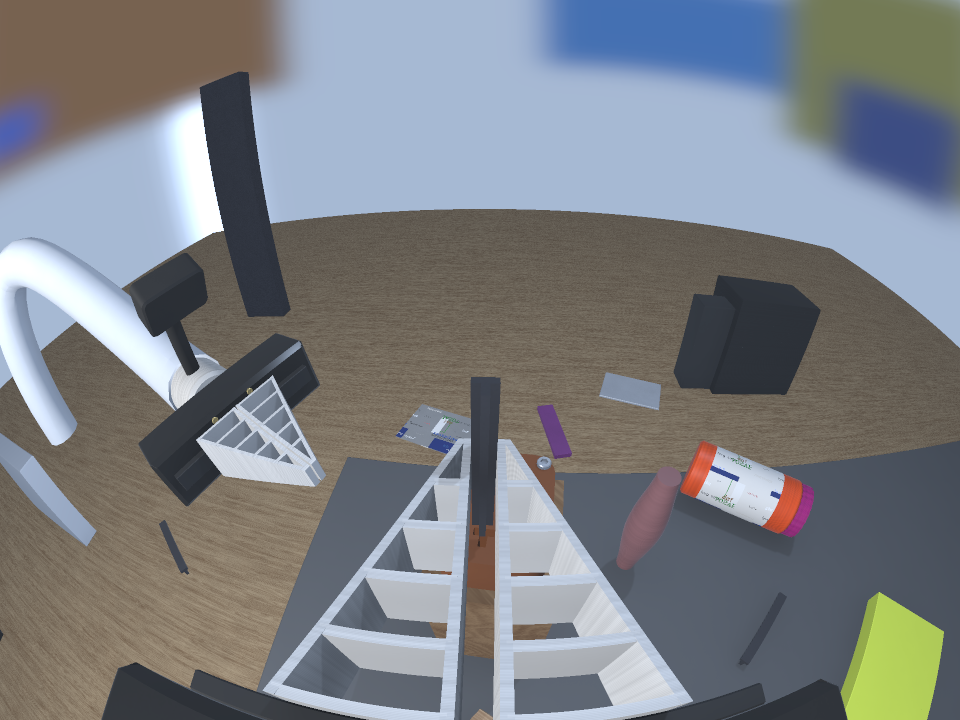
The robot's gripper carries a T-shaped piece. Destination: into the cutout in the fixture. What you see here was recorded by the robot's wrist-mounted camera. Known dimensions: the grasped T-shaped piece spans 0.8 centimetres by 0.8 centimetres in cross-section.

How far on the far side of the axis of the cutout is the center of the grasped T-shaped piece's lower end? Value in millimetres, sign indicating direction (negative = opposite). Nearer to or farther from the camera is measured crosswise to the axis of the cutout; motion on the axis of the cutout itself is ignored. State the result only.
-0.8
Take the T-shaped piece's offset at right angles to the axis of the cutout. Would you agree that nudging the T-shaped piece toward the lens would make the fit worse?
Yes
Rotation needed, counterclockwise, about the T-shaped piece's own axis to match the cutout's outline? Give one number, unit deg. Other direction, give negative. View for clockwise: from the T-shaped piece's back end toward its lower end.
-8
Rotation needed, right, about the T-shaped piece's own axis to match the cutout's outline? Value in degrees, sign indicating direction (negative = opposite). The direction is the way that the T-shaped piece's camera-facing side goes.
-8
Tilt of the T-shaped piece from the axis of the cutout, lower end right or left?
Left
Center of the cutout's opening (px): (483, 537)
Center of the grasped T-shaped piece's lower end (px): (482, 527)
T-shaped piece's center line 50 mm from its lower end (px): (484, 436)
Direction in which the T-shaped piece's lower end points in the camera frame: [-0.01, 0.83, 0.56]
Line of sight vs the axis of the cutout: 30 deg
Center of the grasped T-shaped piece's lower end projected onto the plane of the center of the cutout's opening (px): (482, 539)
